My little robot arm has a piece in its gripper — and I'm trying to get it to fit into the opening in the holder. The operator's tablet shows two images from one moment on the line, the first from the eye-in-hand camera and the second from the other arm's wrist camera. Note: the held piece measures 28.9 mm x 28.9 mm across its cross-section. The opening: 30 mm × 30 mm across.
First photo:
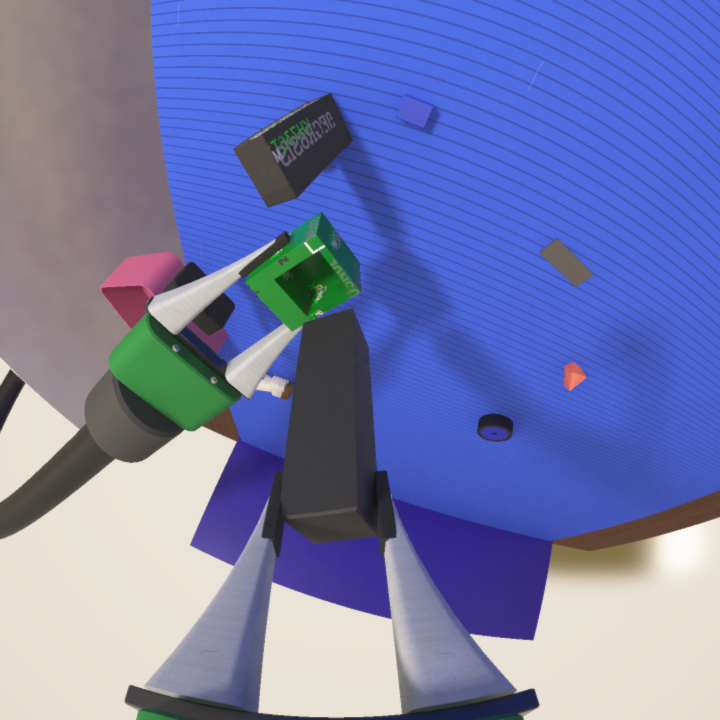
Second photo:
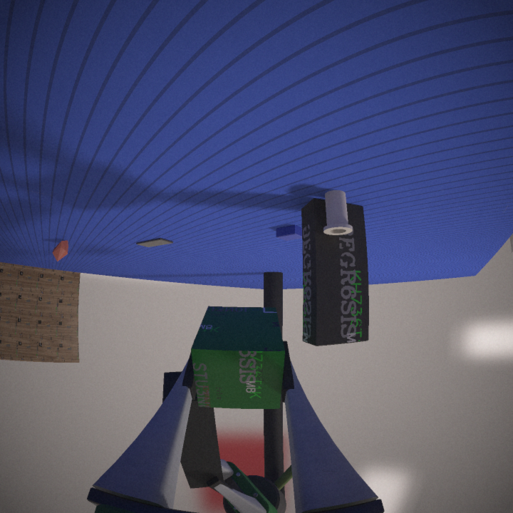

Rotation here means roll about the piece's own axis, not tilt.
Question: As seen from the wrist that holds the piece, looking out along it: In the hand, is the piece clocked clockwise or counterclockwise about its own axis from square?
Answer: Counterclockwise

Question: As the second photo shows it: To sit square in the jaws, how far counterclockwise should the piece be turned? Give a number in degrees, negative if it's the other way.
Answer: 20

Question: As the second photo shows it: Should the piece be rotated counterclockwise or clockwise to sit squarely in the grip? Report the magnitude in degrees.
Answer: Counterclockwise, 20°

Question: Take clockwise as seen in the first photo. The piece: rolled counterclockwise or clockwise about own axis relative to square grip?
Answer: Counterclockwise

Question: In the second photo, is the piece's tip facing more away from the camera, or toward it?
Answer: Toward
